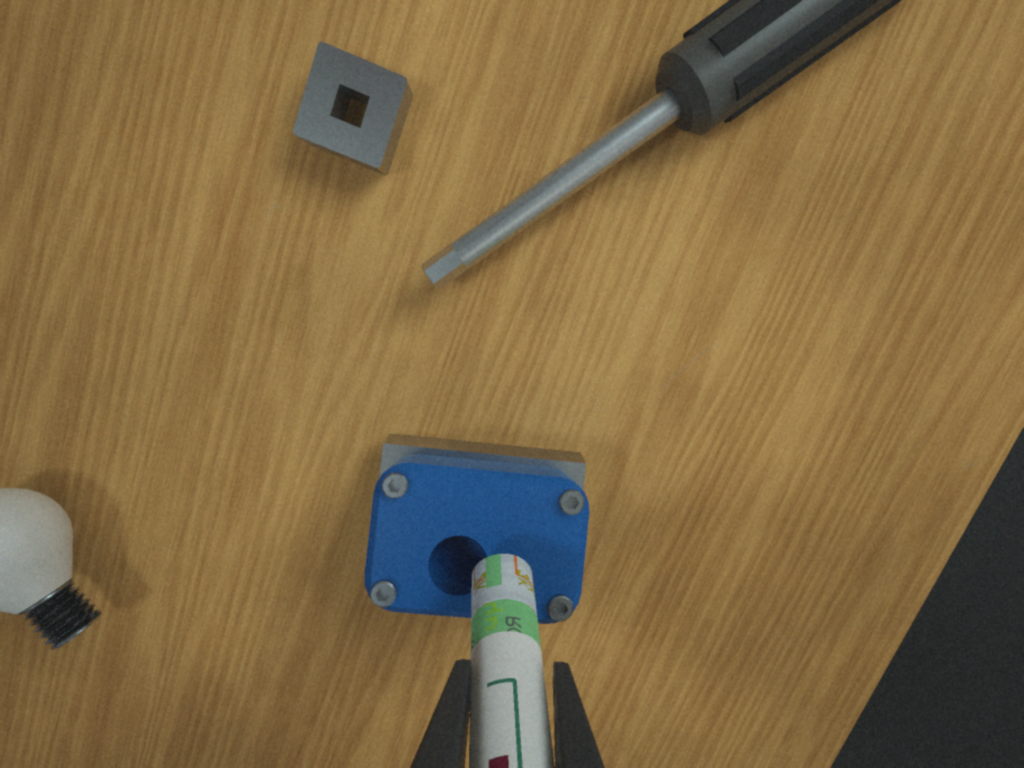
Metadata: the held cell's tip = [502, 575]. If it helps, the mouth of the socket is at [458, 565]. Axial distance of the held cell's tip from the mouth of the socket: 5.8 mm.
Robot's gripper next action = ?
Tilt the held cell's back end 27° closer to the camera, pivoting on its tip. Move the held cell 10.5 mm left and 1.0 mm closer to the camera. Then guide it straight in.
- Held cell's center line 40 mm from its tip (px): [510, 752]
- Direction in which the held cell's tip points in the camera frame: [-0.06, -0.43, 0.90]
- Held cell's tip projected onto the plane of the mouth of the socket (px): [500, 567]
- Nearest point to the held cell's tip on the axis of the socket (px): [457, 573]
